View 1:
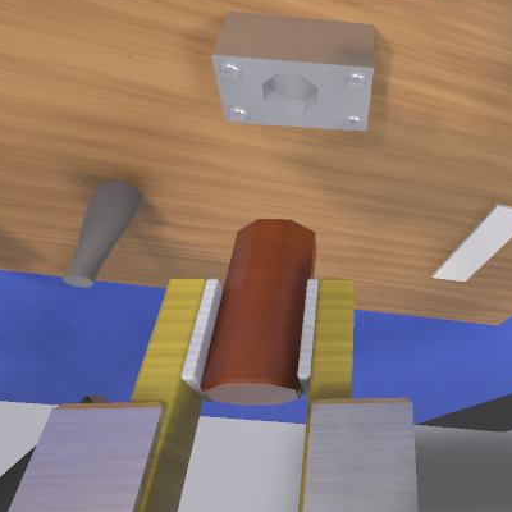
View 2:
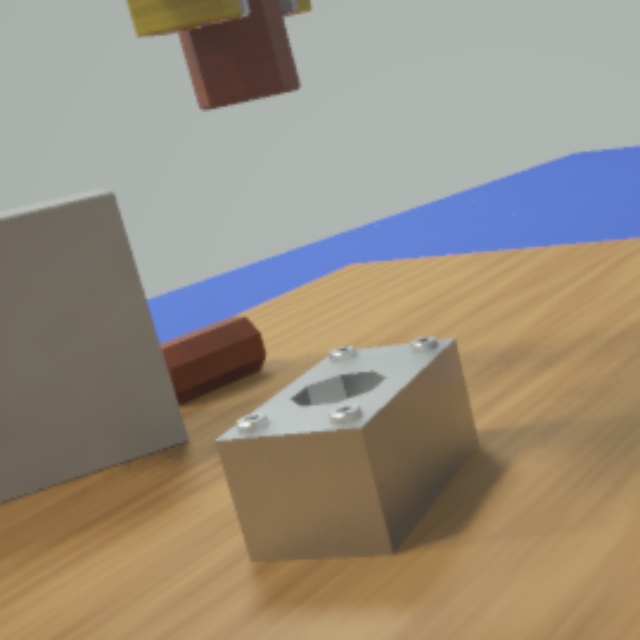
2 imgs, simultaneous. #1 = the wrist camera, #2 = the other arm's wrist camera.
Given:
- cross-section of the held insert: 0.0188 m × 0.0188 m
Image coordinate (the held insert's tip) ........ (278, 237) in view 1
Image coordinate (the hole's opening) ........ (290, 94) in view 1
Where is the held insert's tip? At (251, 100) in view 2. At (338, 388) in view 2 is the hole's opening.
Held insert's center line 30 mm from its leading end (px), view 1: (257, 366)
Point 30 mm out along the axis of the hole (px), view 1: (278, 159)
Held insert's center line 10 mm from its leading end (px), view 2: (237, 49)
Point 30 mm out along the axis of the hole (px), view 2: (302, 248)
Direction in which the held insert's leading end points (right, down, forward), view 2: [0.21, 0.94, 0.27]
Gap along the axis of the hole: 59.7 mm
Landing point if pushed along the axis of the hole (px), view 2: (325, 382)
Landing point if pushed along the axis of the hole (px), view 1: (304, 83)
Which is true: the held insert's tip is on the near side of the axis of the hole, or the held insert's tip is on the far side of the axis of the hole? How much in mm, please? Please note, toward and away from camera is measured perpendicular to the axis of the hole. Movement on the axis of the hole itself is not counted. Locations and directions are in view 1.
Near side, 6.2 mm
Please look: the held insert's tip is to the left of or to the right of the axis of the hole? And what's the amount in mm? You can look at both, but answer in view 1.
Right, 3.8 mm
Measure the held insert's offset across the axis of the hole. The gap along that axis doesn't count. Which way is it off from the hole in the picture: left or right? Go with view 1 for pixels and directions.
Right
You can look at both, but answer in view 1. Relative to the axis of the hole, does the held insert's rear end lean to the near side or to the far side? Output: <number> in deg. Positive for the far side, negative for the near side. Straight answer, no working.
0
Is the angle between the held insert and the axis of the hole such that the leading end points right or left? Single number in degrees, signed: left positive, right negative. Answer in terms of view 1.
0
